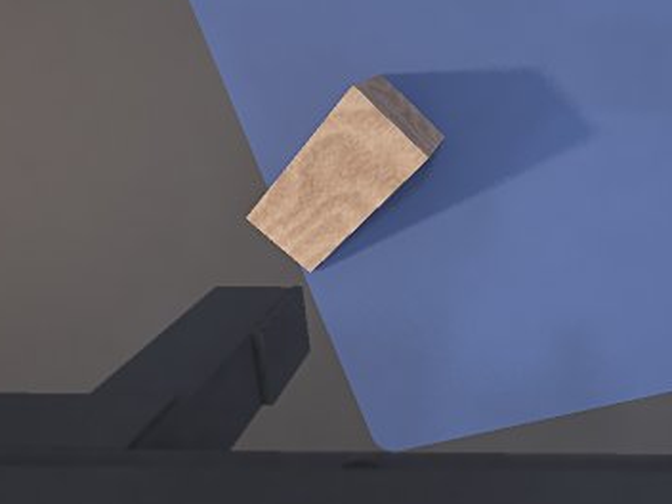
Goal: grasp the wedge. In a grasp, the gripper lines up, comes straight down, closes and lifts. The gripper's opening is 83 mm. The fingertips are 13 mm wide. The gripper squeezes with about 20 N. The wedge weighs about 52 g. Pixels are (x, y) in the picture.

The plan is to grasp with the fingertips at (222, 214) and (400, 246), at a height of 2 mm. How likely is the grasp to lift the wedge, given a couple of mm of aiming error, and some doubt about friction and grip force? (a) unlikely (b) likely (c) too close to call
c
